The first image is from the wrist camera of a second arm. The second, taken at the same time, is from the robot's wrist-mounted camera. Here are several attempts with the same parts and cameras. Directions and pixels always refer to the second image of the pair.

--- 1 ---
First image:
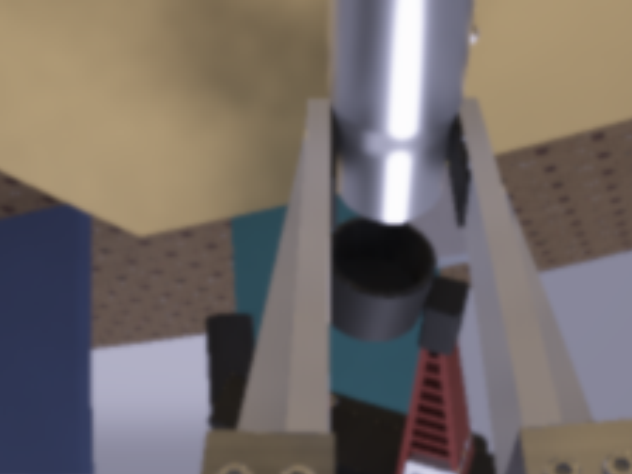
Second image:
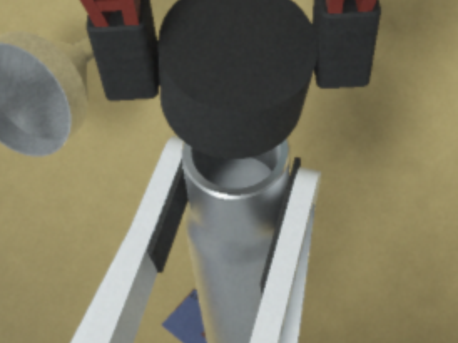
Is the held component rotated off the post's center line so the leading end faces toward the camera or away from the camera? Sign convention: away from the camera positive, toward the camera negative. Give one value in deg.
7
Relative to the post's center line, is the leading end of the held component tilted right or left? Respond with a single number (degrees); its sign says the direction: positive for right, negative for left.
-6
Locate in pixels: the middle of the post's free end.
[235, 148]
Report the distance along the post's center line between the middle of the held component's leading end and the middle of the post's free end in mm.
23 mm

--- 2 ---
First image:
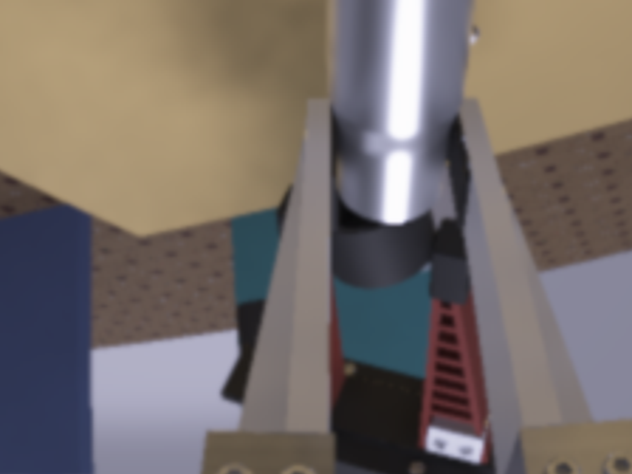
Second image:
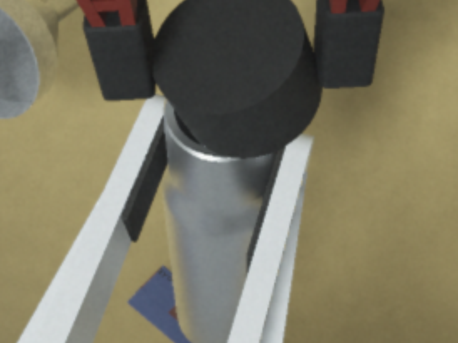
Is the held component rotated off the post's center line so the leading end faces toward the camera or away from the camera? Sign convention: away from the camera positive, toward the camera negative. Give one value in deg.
7
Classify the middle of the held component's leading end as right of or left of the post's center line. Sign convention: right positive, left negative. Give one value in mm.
5
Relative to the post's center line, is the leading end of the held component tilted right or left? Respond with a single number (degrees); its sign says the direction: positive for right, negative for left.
17
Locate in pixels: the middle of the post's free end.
[223, 107]
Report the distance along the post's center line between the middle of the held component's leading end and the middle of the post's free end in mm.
5 mm

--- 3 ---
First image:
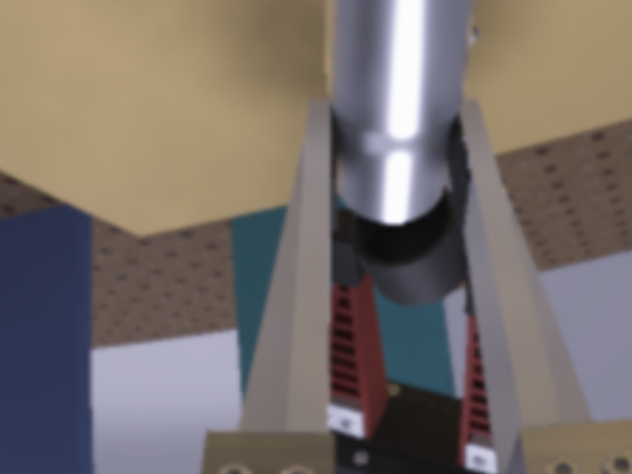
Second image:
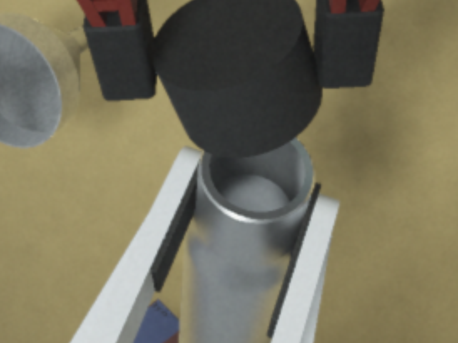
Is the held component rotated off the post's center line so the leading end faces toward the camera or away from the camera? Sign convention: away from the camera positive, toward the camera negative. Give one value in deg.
-4
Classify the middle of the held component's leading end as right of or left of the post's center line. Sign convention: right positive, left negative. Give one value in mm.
-3
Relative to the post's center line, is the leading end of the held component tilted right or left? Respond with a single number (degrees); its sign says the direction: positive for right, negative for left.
21
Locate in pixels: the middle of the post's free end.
[257, 168]
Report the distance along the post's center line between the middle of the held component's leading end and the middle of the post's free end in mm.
17 mm

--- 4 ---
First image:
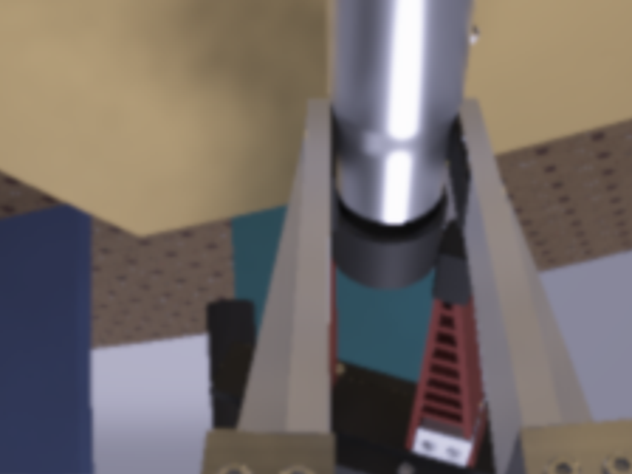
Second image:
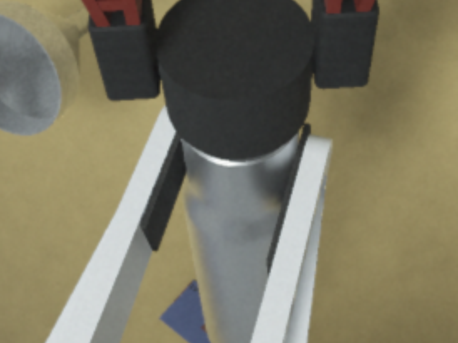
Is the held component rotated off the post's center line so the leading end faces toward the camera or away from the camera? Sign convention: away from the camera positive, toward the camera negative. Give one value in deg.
0
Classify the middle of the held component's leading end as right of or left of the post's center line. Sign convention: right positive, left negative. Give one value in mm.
0
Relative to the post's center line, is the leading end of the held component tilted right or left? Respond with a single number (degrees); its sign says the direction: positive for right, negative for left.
0
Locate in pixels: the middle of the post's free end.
[238, 111]
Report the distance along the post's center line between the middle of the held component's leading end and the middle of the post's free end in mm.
5 mm
